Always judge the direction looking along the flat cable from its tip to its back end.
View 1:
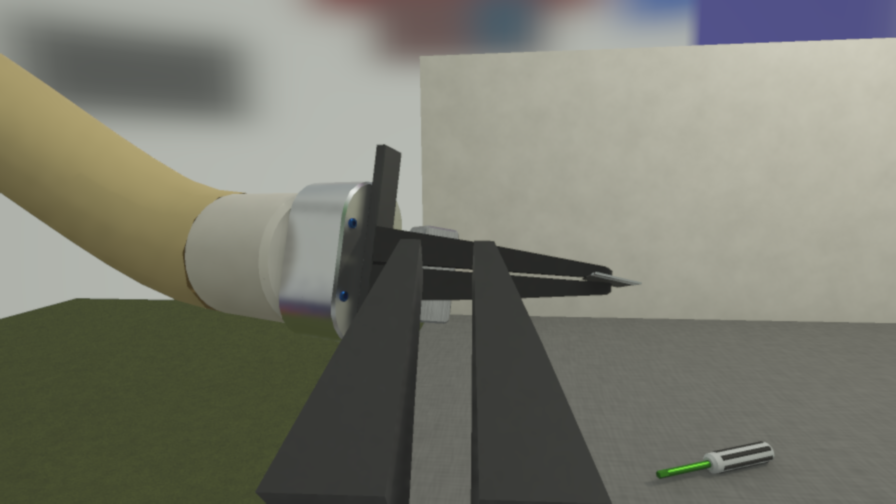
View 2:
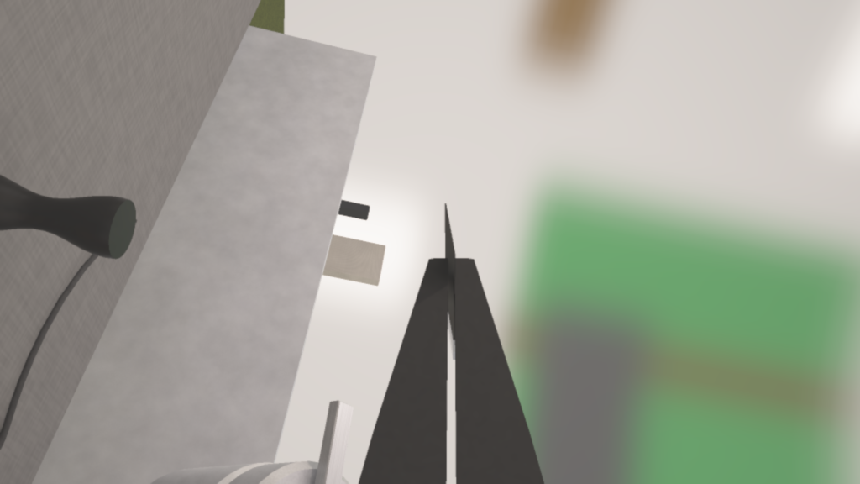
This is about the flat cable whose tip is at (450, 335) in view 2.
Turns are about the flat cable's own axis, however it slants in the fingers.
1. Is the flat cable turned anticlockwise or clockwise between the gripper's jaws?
Clockwise
